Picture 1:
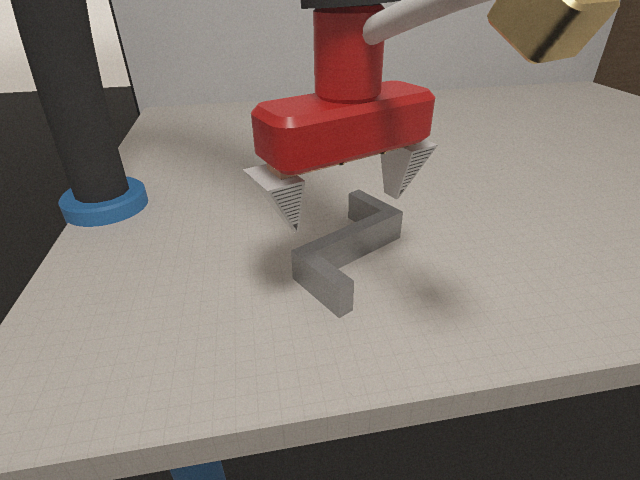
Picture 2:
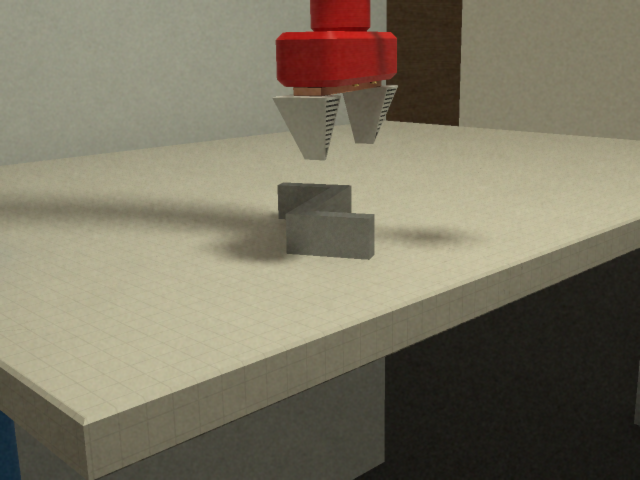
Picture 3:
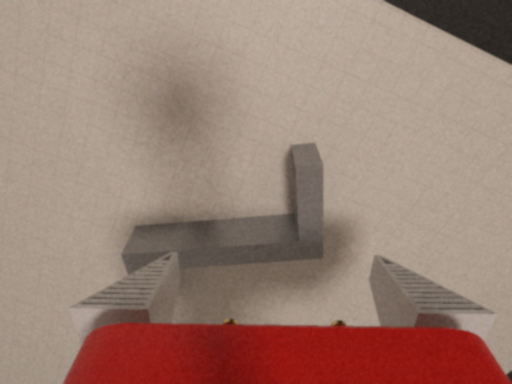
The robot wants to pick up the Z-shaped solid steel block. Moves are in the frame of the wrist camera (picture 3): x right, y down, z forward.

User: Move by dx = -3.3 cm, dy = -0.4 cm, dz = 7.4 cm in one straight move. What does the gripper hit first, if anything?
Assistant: The Z-shaped solid steel block

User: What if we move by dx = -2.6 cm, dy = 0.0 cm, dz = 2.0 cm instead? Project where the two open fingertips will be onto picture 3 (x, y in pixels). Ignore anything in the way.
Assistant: (137, 256) and (308, 259)

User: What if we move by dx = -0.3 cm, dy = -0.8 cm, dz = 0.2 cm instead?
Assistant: (173, 246) and (363, 248)
